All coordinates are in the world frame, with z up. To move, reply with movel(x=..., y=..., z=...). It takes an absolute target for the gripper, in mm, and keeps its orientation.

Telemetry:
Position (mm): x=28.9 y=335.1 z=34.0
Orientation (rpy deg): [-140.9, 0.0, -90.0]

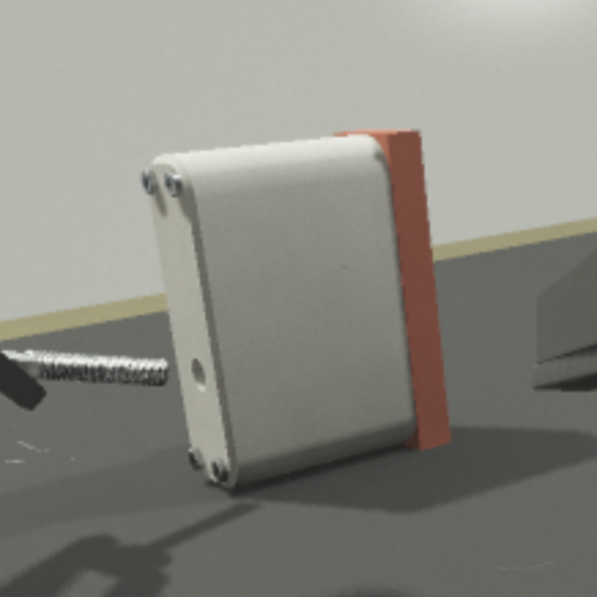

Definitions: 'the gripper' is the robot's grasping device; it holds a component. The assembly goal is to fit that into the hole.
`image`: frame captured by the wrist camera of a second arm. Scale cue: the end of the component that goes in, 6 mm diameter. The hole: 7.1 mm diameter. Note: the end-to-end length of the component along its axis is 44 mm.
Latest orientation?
[-140.9, 0.0, -90.0]
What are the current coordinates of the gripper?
x=28.9 y=335.1 z=34.0
